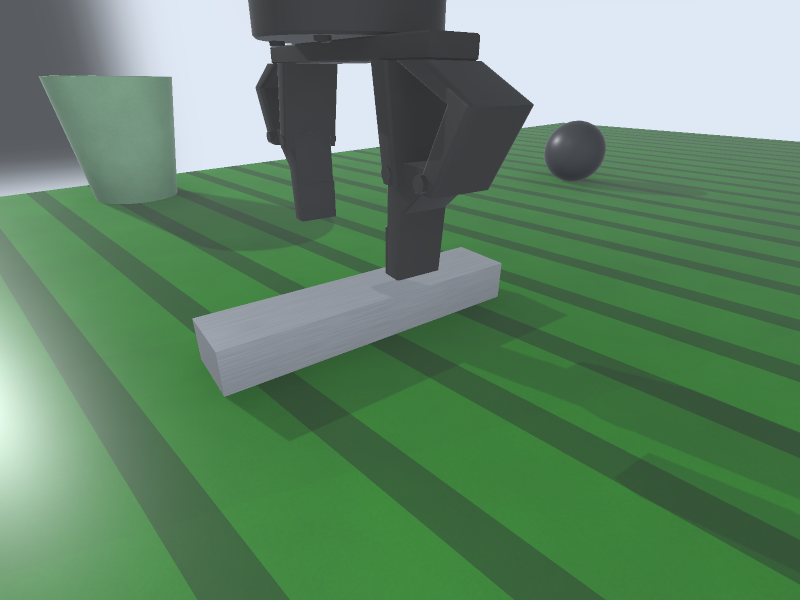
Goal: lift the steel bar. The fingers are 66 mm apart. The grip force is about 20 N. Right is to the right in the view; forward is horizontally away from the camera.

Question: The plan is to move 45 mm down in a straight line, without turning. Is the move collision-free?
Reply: No.
